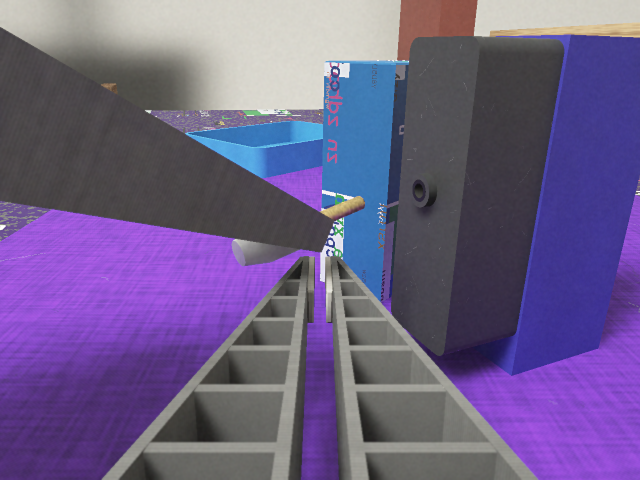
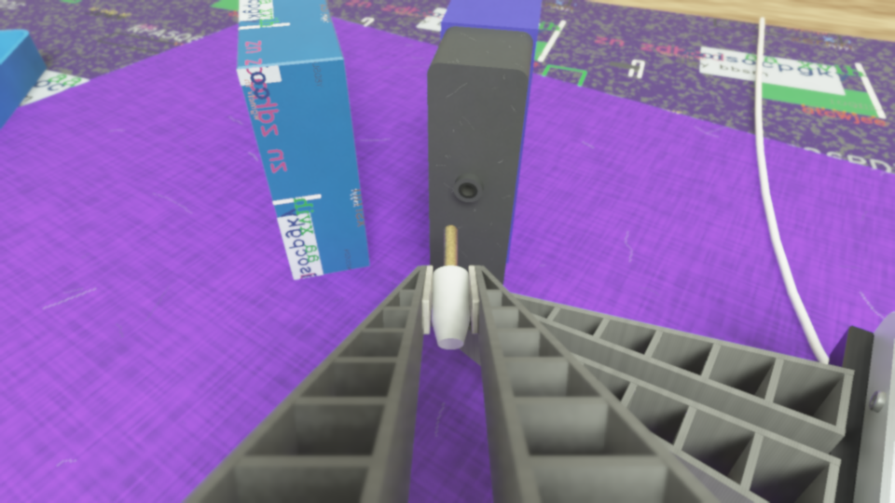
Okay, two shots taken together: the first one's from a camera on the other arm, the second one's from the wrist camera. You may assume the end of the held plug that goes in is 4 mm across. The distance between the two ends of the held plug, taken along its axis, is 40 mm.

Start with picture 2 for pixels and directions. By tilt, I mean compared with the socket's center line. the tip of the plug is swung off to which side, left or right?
left
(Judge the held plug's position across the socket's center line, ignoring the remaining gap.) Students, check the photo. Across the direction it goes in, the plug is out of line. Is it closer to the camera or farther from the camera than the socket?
Farther
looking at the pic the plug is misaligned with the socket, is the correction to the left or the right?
to the right
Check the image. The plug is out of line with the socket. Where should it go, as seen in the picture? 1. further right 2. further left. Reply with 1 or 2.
1
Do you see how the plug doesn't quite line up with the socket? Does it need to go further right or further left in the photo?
It needs to go further right.
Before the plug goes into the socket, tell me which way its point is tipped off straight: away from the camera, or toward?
Toward
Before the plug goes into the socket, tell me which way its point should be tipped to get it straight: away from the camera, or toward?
Away
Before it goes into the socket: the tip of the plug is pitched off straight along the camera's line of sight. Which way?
Toward the lens
